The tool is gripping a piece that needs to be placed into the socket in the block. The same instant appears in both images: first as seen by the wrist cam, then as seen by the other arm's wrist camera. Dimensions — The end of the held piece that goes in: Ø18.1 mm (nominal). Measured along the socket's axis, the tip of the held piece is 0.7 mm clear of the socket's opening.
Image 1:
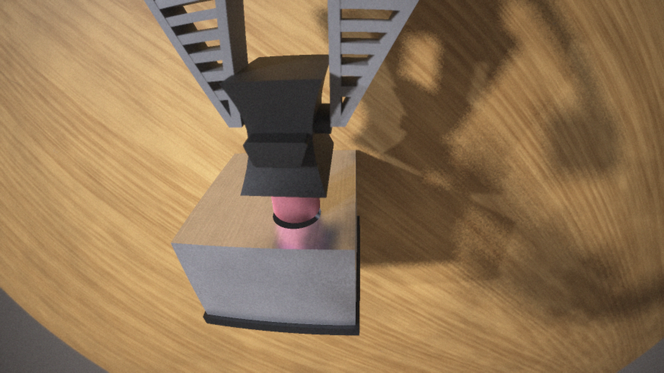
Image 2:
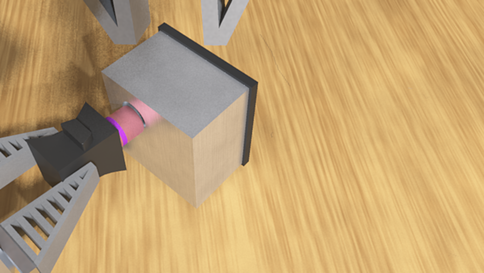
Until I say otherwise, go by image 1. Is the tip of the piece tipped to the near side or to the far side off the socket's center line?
Far side
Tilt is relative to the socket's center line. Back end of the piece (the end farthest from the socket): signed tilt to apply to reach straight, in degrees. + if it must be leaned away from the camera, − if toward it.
3°
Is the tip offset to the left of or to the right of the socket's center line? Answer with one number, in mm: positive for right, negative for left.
+0.3
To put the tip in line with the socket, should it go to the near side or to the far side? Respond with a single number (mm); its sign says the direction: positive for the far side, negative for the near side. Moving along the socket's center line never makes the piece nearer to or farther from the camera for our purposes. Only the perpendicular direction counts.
-2.3
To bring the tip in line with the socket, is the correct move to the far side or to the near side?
Near side
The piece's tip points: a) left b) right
a
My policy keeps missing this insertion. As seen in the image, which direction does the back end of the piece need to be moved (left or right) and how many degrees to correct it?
Left, 2 degrees
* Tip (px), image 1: [296, 208]
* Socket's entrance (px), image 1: [296, 213]
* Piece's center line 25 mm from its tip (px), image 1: [290, 150]
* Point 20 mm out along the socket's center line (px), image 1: [290, 167]
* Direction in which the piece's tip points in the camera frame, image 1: [0.02, 0.83, 0.56]
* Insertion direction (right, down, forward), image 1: [0.06, 0.85, 0.52]
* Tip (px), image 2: [133, 118]
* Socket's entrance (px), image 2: [133, 115]
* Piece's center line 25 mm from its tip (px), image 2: [98, 143]
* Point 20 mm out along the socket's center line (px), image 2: [106, 136]
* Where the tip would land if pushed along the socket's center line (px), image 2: [134, 117]
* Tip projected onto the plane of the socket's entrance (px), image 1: [297, 210]
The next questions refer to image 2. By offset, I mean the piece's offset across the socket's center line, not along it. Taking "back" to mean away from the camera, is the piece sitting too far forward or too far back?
too far back
